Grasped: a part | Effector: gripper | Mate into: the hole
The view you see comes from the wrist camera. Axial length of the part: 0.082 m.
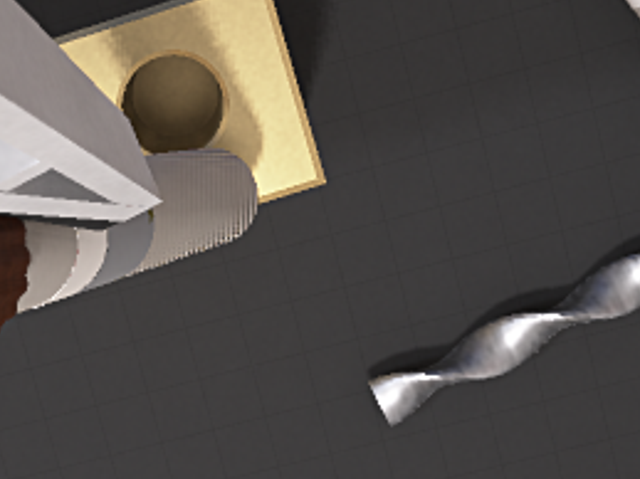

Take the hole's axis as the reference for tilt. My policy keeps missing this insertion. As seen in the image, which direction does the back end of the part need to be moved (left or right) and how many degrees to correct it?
Right, 16 degrees
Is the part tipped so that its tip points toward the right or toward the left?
Its tip points toward the right.
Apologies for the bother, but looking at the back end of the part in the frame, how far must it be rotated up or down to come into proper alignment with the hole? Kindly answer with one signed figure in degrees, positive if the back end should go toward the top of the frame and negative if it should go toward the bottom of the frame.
-2°
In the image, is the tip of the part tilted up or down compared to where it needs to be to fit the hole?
down
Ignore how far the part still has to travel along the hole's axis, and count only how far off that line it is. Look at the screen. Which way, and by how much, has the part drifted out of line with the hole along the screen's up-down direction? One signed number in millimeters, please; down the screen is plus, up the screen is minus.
+9.4 mm
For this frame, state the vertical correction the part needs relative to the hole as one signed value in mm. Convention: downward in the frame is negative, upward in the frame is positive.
+9.4 mm
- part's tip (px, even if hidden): (213, 196)
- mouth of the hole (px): (172, 107)
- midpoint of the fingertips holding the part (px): (18, 224)
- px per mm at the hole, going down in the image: 8.4
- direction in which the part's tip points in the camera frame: [0.34, -0.14, 0.93]
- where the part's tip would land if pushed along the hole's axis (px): (211, 185)
